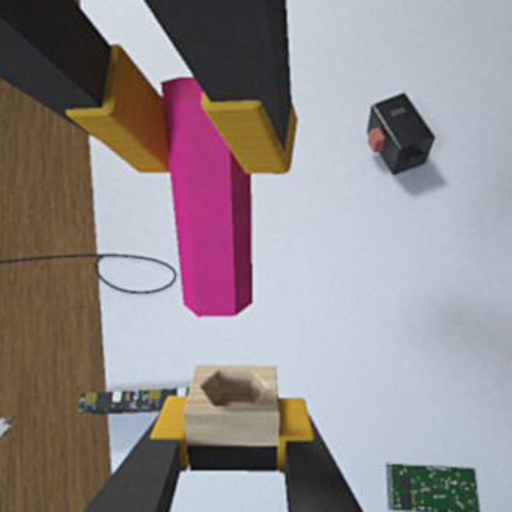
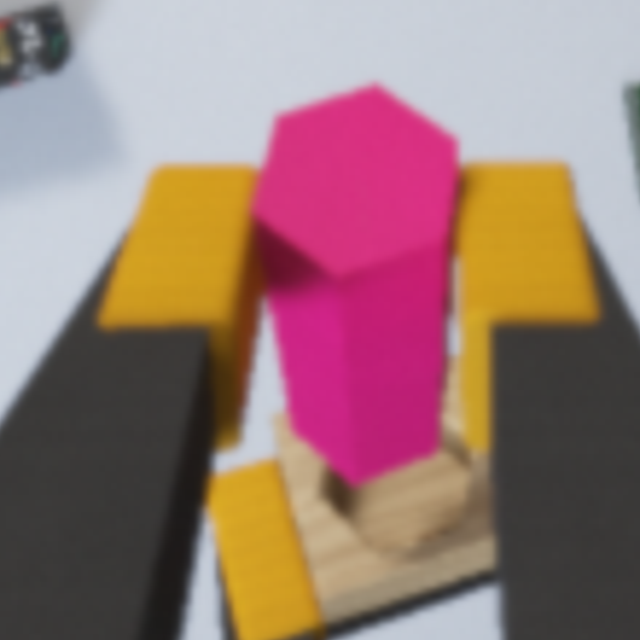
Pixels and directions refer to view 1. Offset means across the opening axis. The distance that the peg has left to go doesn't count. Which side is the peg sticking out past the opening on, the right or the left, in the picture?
left

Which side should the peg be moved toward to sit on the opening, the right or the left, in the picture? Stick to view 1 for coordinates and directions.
right

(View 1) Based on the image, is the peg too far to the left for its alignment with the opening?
Yes
